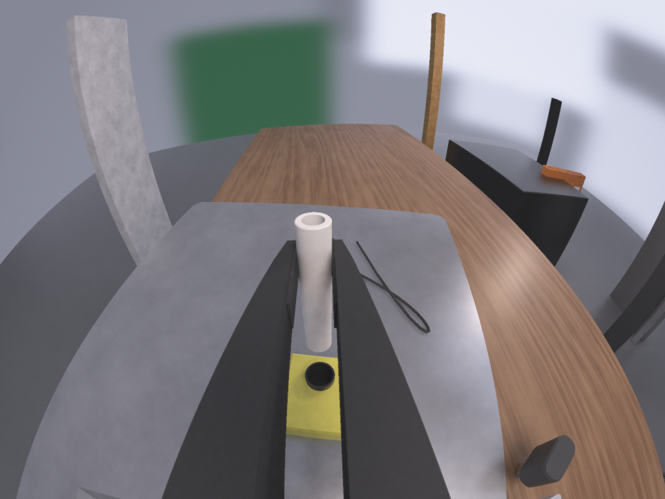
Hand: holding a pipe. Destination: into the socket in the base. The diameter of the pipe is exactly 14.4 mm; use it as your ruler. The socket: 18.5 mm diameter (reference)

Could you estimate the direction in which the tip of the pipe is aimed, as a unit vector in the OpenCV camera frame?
[0.00, 0.83, 0.56]
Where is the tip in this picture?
(318,341)
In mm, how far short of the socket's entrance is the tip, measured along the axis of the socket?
44.4 mm
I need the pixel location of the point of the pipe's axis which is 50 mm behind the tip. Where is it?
(315,273)
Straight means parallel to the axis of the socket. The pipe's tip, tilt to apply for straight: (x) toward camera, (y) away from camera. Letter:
y
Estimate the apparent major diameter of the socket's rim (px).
26 px
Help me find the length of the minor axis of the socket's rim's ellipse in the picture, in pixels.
23 px
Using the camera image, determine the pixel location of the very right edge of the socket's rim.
(332,373)
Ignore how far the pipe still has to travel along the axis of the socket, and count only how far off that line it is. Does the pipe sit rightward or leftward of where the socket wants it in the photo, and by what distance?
Rightward, 1.5 mm
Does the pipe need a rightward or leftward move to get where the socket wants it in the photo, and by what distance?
Leftward, 1.5 mm
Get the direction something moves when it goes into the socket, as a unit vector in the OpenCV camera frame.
[0.01, 0.77, 0.63]
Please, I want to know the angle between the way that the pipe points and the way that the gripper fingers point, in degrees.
91.6°
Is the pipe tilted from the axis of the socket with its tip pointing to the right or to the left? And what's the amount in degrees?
Left, 1.1°
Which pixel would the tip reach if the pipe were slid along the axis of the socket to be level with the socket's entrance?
(321,373)
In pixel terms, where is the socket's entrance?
(319,374)
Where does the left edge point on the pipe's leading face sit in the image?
(306,342)
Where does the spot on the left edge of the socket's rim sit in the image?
(306,375)
